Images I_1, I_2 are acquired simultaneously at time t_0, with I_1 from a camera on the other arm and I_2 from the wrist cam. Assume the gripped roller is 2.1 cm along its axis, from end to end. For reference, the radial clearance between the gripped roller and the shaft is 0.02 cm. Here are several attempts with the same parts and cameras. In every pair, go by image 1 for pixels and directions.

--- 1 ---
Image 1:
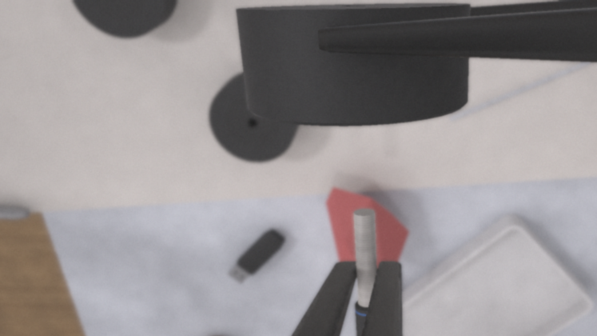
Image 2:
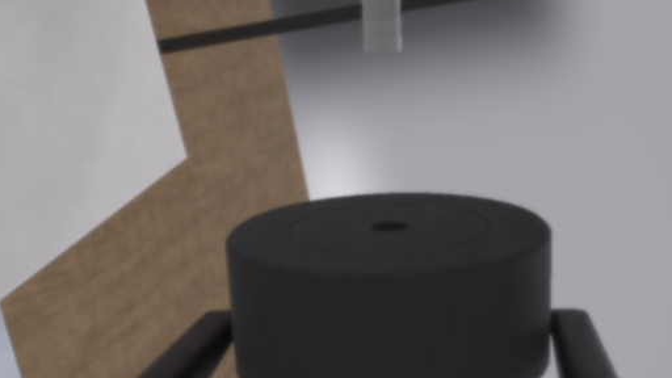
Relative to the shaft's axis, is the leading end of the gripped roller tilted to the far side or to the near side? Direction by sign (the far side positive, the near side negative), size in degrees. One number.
0
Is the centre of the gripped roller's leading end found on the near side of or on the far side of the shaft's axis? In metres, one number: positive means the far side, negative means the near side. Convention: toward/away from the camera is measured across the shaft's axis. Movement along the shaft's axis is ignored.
0.0000
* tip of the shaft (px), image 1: (364, 212)
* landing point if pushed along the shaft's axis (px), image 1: (364, 212)

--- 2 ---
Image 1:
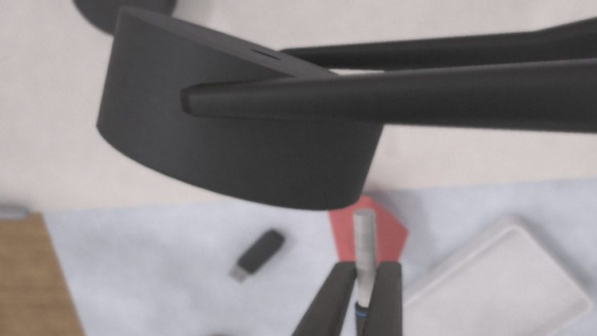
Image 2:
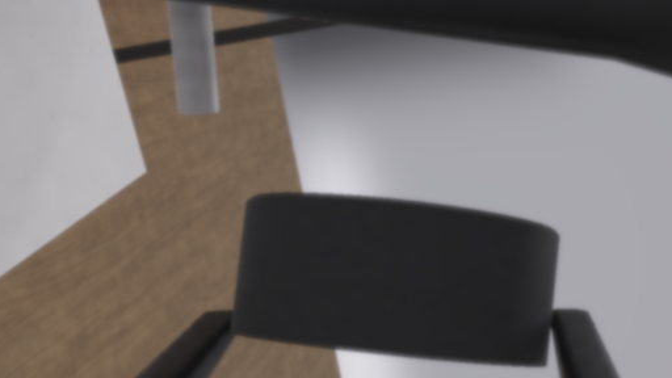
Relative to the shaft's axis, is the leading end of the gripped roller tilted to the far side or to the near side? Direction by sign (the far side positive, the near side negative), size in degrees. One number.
-2
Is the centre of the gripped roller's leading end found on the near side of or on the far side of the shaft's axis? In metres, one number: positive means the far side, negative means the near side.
-0.0198
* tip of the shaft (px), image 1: (364, 212)
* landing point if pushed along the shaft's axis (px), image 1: (249, 254)

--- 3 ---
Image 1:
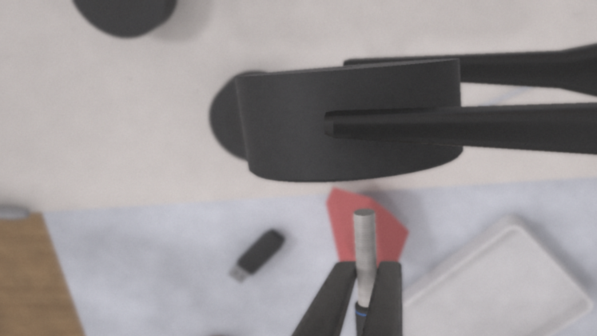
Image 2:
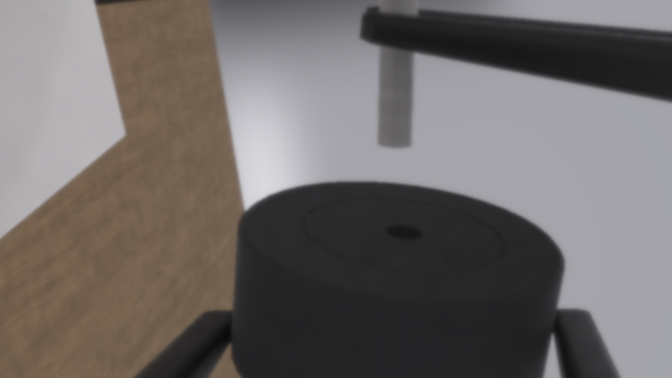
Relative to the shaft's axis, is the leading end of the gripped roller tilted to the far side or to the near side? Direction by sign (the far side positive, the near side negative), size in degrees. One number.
-5
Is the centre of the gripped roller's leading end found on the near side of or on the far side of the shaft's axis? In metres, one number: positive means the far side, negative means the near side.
-0.0015
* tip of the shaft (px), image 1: (364, 212)
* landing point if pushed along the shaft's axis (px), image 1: (359, 214)

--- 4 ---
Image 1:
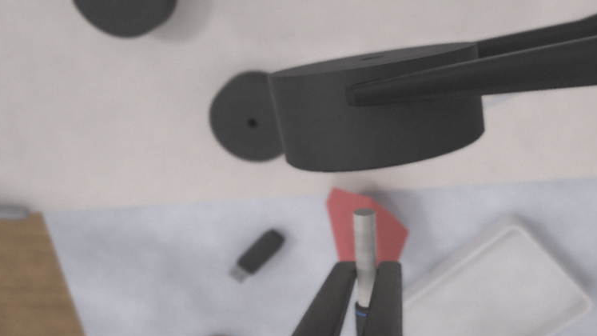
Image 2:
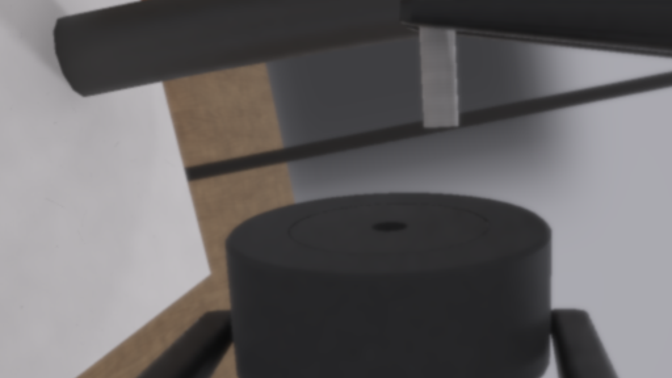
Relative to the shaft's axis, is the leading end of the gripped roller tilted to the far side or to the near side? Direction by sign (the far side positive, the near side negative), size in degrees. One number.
-2
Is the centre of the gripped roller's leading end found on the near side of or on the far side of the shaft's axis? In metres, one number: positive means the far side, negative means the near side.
0.0078
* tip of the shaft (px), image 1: (364, 212)
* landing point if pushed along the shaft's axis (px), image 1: (387, 200)
